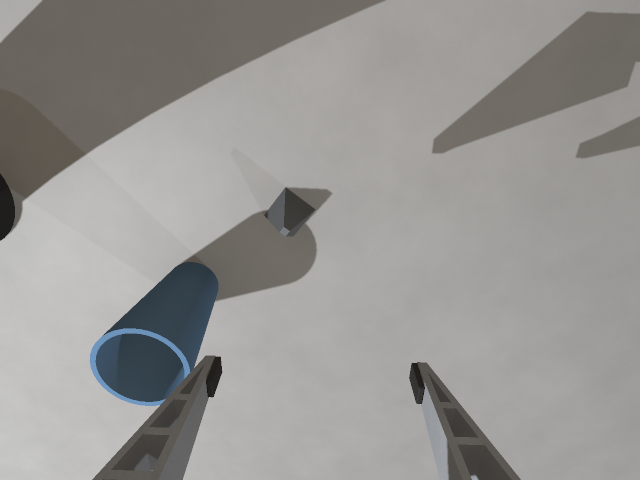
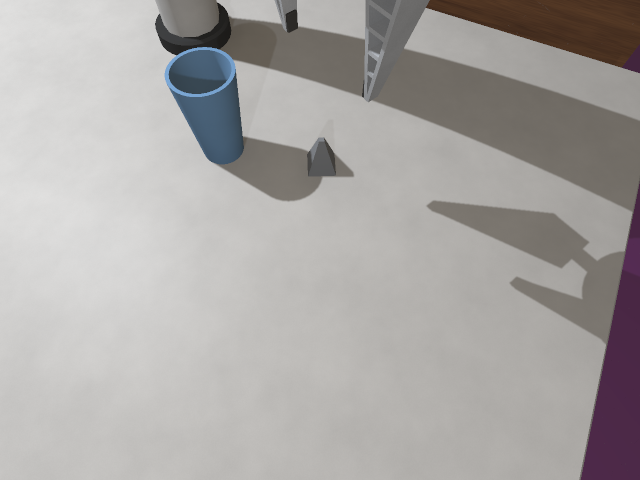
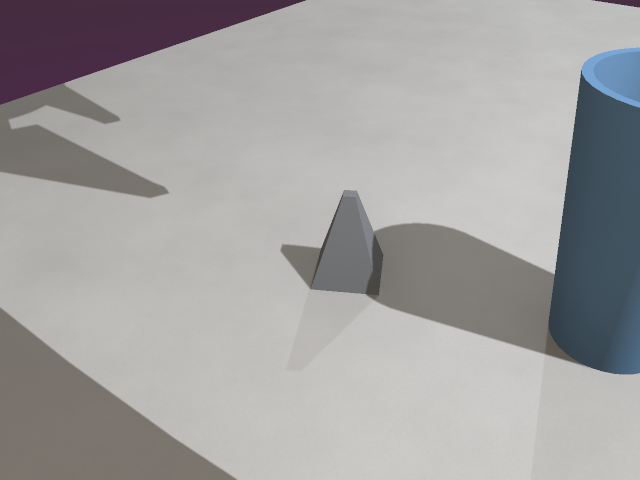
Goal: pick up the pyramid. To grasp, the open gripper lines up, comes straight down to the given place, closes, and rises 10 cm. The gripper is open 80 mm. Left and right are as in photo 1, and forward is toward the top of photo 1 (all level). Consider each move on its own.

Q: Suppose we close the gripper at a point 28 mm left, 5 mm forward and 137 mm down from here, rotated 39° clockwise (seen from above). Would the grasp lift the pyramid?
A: Yes.

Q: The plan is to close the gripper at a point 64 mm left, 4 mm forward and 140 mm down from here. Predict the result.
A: A finger hits the pyramid on the way in.

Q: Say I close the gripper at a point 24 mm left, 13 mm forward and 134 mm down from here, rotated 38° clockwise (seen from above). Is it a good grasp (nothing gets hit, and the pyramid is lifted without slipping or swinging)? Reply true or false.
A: true

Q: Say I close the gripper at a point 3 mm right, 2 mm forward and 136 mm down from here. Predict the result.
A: A finger catches its edge, and pushes it aside.

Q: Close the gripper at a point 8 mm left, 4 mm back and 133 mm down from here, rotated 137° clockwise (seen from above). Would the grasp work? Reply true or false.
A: false

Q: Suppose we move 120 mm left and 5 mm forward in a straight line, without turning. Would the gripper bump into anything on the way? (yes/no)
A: no
